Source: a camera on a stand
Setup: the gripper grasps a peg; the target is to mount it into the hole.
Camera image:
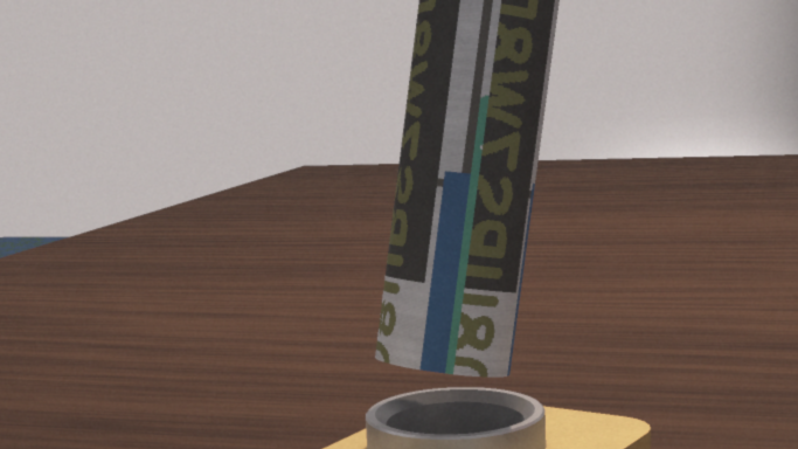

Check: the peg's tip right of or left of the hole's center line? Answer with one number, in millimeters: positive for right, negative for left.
-2.0

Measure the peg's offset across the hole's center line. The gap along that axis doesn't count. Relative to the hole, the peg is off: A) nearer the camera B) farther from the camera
B

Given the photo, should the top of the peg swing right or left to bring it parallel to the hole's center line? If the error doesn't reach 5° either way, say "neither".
Left

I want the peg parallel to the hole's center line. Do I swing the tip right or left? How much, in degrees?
Right, 10°

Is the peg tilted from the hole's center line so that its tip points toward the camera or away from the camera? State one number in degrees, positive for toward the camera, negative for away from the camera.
8

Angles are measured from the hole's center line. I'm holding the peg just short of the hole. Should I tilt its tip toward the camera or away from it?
Away from the camera.

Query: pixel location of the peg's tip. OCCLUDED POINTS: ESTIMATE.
(442, 365)

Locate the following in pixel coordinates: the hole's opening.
(454, 410)

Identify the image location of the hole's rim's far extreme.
(453, 392)

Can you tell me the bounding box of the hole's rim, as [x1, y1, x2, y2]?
[385, 392, 523, 430]

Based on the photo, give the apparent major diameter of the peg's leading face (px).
135 px

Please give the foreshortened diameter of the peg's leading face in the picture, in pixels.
14 px

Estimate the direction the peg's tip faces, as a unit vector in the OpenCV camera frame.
[-0.12, 0.99, 0.09]

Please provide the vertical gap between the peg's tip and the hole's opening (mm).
7.7 mm

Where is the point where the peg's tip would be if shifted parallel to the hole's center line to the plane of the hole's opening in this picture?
(443, 404)
